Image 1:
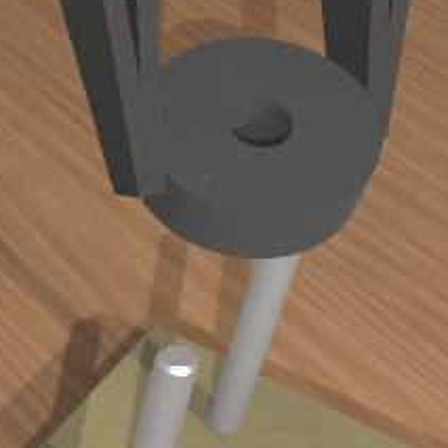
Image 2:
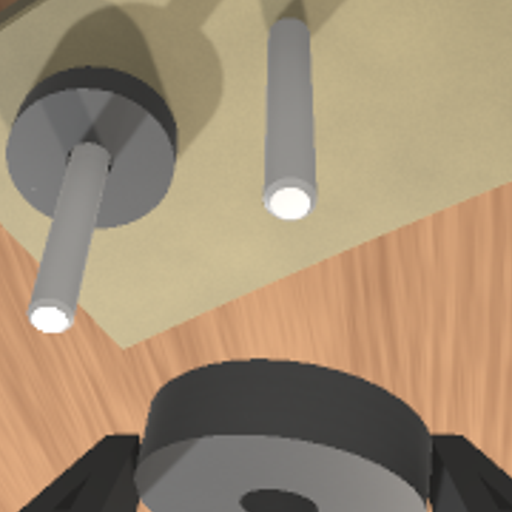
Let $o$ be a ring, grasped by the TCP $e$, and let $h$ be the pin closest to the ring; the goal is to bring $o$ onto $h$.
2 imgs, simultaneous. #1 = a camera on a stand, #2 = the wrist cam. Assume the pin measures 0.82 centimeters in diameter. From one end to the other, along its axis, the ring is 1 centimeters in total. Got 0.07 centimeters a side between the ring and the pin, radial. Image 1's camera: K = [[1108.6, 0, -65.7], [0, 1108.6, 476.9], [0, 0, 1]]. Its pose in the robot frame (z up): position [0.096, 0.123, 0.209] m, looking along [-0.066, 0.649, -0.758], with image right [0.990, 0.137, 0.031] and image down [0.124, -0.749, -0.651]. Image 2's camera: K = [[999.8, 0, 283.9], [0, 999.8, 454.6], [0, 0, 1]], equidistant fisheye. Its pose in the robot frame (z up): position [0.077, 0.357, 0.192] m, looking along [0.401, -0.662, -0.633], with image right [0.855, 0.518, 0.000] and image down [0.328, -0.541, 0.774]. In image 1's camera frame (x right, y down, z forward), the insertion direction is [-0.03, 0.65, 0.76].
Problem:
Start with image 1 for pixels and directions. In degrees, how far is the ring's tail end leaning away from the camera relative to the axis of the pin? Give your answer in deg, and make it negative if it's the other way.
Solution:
-14.0

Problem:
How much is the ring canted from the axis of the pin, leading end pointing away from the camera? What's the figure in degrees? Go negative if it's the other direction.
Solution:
14.0

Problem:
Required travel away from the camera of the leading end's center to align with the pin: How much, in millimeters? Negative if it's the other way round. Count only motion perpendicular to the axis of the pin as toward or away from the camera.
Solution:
3.0

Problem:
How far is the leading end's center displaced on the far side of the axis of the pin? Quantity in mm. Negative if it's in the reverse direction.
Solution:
-3.0
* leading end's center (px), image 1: [244, 168]
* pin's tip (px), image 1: [178, 356]
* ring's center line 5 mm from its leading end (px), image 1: [252, 145]
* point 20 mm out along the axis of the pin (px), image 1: [201, 270]
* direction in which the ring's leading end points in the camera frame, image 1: [0.01, 0.45, 0.89]
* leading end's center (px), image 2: [289, 436]
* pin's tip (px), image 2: [290, 203]
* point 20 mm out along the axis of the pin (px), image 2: [290, 290]
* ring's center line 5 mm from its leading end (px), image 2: [284, 472]
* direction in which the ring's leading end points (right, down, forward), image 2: [0.13, -0.88, 0.45]
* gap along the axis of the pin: 42.9 mm
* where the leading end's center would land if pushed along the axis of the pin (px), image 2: [288, 223]
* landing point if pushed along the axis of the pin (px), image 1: [188, 369]

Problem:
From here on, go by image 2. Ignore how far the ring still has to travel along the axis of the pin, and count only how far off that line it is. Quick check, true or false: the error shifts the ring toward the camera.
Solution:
False

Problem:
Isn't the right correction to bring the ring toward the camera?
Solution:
Yes
